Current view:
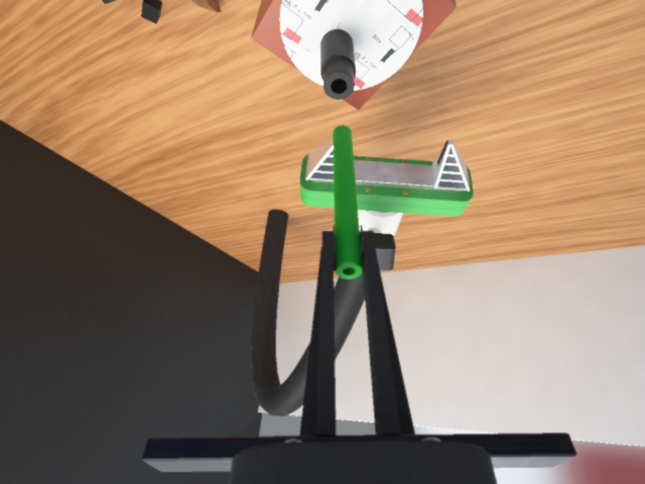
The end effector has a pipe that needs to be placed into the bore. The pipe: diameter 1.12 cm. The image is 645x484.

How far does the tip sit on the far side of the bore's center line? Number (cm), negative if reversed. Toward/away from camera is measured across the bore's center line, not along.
-0.48
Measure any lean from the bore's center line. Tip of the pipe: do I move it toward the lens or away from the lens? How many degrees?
Toward the lens, 7°
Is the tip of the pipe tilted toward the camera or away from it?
away
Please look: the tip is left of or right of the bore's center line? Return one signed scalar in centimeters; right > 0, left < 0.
0.04
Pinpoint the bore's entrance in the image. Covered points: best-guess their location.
(338, 86)
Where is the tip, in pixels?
(342, 133)
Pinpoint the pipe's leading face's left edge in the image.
(332, 134)
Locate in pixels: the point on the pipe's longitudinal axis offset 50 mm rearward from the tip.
(344, 189)
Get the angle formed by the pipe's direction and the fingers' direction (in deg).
0 degrees
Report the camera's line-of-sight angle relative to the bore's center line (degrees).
33 degrees
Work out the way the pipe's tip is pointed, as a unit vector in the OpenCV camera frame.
[-0.01, -0.75, 0.67]
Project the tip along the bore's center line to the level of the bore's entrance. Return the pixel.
(339, 79)
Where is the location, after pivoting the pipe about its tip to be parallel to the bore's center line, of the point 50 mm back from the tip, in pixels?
(345, 198)
